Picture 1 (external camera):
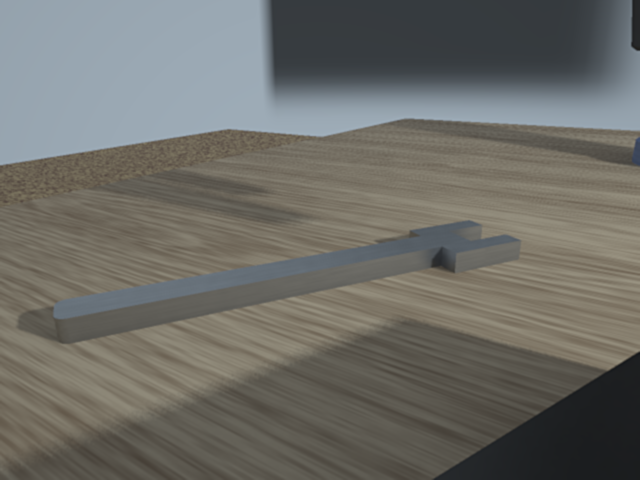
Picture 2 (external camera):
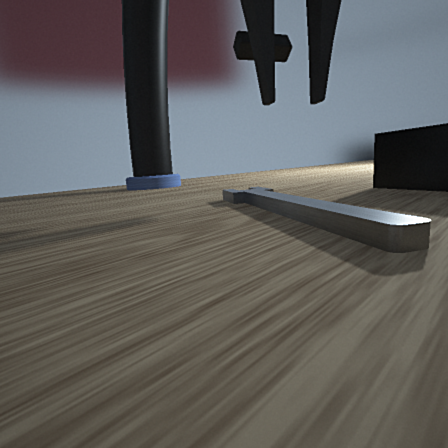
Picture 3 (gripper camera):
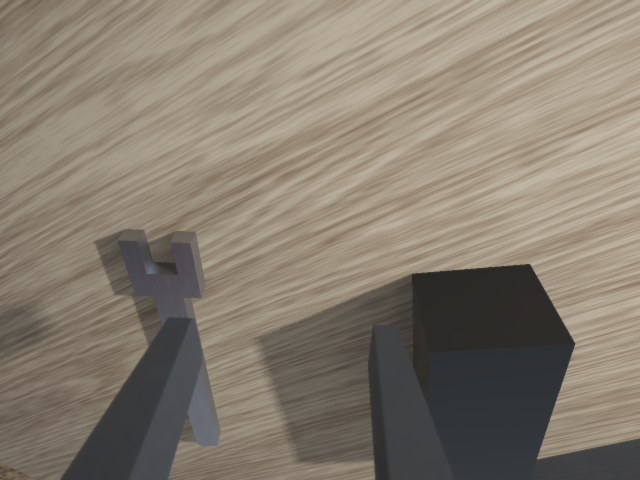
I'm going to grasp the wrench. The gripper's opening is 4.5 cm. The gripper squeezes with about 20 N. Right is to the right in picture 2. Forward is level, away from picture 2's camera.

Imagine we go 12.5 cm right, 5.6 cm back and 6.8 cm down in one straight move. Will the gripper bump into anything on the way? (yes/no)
yes
